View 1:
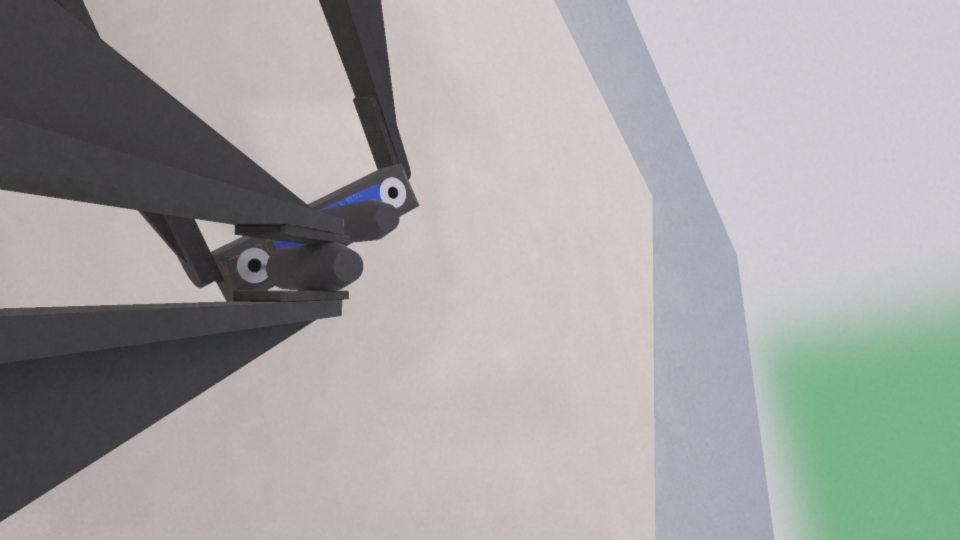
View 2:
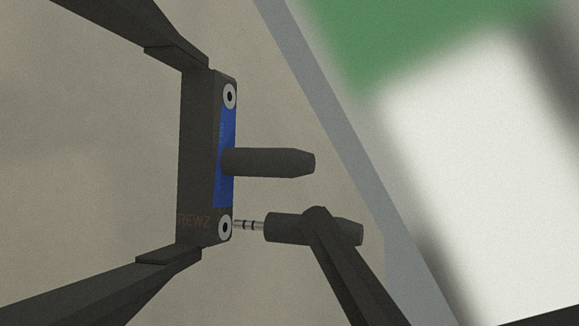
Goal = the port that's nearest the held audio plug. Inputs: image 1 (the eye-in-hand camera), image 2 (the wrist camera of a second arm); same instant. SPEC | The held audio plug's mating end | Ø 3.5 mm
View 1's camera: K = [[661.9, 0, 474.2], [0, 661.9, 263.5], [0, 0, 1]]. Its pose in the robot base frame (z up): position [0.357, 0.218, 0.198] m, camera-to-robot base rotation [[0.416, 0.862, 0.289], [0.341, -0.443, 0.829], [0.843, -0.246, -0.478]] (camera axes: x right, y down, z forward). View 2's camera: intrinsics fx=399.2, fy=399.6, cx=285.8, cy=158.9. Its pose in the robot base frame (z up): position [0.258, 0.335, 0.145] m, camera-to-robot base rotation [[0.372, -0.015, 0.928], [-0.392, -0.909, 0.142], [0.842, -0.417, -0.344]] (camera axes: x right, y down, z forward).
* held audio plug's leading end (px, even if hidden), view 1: x=266, y=269
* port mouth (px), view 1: x=254, y=265
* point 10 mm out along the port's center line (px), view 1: x=268, y=264
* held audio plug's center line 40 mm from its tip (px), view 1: x=334, y=266
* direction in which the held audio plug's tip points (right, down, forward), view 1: [-0.61, 0.02, 0.79]
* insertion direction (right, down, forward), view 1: [-0.62, 0.02, 0.79]
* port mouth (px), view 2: x=225, y=227
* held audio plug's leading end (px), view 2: x=234, y=223
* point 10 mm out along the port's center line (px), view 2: x=249, y=229
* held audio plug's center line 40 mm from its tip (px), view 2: x=341, y=233
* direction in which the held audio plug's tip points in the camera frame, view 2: [-0.93, -0.02, 0.36]
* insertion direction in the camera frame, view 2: [-0.93, -0.02, 0.36]
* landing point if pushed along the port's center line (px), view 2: x=227, y=223
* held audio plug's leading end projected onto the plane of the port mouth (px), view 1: x=262, y=269
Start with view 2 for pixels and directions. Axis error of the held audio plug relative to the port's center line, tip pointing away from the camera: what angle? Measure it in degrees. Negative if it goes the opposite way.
0
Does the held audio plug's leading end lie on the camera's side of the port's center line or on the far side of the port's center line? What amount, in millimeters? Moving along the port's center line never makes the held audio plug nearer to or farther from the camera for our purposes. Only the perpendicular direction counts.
far side, 2 mm
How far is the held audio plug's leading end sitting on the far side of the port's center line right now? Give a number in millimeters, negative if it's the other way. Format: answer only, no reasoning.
2
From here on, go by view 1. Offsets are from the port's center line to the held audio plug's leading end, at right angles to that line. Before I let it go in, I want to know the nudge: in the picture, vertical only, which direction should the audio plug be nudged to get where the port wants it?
Up
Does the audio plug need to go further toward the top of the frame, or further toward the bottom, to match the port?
Further toward the top
